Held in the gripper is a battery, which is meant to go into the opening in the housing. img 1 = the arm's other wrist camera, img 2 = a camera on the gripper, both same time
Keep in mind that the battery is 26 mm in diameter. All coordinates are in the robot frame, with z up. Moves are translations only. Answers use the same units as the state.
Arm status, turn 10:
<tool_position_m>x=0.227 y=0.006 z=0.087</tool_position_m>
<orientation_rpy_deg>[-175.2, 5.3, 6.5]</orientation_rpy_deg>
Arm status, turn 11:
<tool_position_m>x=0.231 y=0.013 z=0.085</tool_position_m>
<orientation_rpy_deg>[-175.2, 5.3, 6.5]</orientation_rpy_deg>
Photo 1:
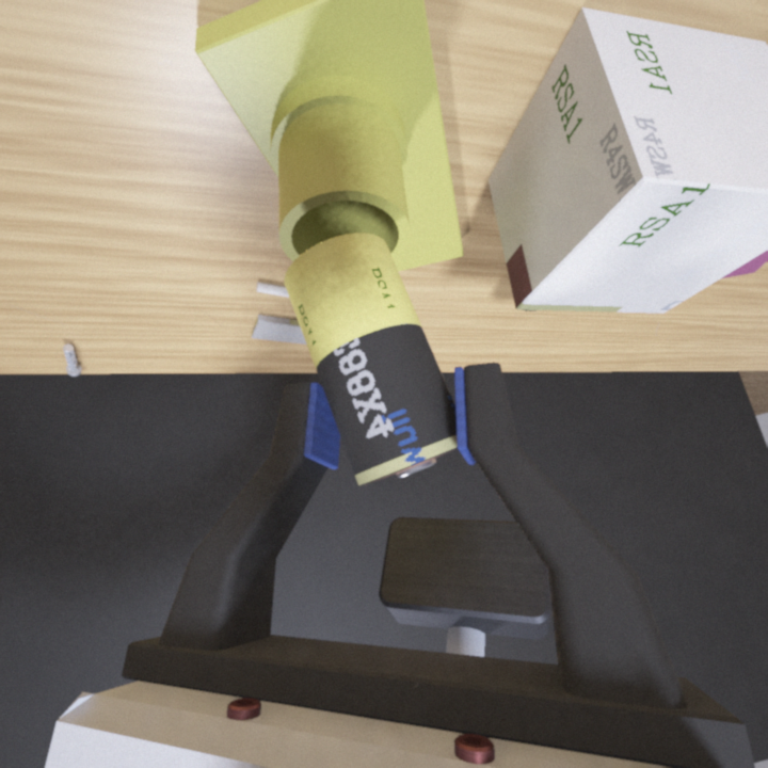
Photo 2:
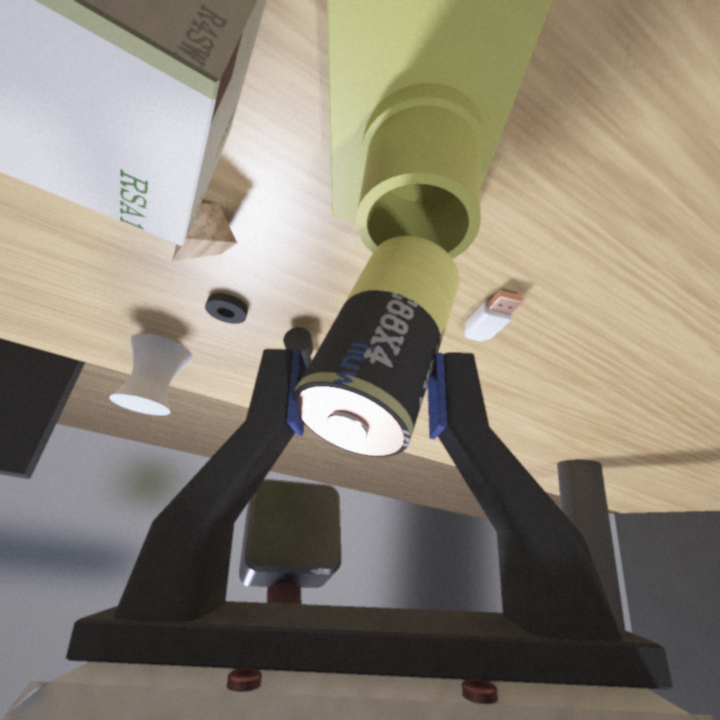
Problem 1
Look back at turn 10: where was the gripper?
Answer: x=0.227 y=0.006 z=0.087
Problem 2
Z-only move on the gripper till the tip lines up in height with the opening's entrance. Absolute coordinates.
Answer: x=0.231 y=0.013 z=0.073
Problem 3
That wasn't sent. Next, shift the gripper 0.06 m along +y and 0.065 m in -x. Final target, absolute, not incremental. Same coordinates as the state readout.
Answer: x=0.166 y=0.073 z=0.085
